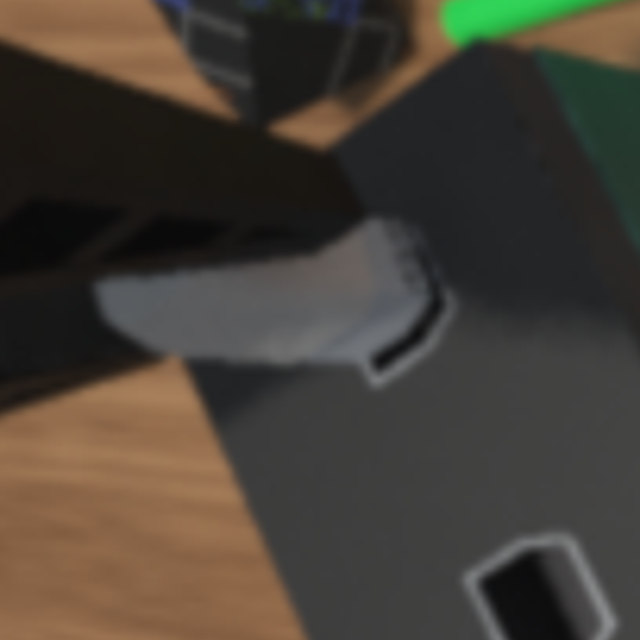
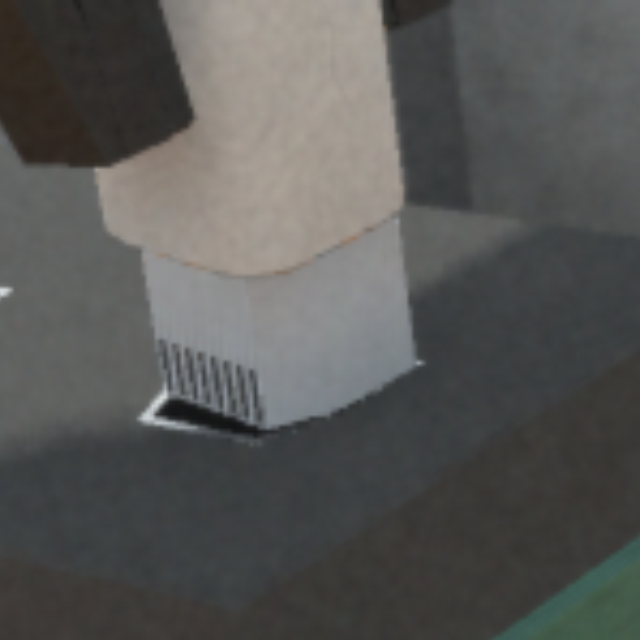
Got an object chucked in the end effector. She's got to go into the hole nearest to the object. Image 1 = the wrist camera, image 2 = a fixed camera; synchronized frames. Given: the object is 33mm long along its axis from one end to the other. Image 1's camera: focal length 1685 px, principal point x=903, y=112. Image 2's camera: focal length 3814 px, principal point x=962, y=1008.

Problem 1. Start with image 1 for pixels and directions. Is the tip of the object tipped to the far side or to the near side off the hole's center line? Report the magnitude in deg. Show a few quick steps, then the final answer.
If it were straight, the object would be seen about 35° from end-on
It's seen about 40° from end-on
Its back end leans 40 - 35 = 5° to the far side, so its tip points to the near side
=> 5 degrees to the near side
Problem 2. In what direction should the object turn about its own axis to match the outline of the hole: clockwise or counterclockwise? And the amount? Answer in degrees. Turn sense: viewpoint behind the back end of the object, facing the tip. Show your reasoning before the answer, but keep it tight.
Across its tip, its midline runs from x=361, y=235 to x=399, y=337
Matched to the hole, that would run from x=360, y=236 to x=401, y=336
So it's rolled about 2° clockwise
=> 2 degrees counterclockwise
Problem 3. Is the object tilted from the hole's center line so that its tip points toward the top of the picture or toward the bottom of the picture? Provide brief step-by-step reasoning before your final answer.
Tip at x=380, y=285
20 mm back along its center line: x=242, y=267
If it were straight, that would be at x=253, y=286
The difference has a component of 18.9 px toward the top of the picture
At about 10.49 px/mm, that's 18.9 / 10.49 = 1.8 mm
Its back end leans asin(1.8 / 20) = 5° that way, so its tip points toward the bottom of the picture
=> Down
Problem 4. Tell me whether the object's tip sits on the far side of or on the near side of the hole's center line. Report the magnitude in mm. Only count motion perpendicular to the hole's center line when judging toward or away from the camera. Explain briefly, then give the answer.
Image 1: tip at x=380, y=285, hole at x=390, y=298
Image 2: tip at x=280, y=379, hole at x=268, y=389
Let g be the gap along the axis, d the offset away from image 1's camera, and s the offset downward in image 1
s ≈ -1.3 mm
In image 1 it looks 1.0 mm out along the axis: 0.58 g + 0.82 d = 1.0
In image 2 it looks 0.4 mm out along the axis: 0.93 g + 0.07 d + 0.37 s = 0.4
Solving: g = 0.9 mm, d = 0.6 mm
=> 0.6 mm to the far side
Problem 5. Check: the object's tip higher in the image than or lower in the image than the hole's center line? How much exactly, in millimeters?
1.3 mm higher
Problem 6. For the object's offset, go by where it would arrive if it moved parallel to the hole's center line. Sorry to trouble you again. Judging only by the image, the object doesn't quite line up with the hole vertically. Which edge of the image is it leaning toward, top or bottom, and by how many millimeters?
Top, 1.3 mm
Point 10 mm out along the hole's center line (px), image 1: x=331, y=298
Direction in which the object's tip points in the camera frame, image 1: [0.38, 0.18, 0.91]
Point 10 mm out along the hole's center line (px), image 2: x=230, y=236
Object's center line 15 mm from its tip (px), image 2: x=246, y=149
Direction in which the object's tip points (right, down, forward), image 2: [0.03, 0.81, 0.59]
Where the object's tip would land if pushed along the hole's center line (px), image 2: x=284, y=393
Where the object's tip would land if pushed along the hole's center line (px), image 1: x=385, y=285
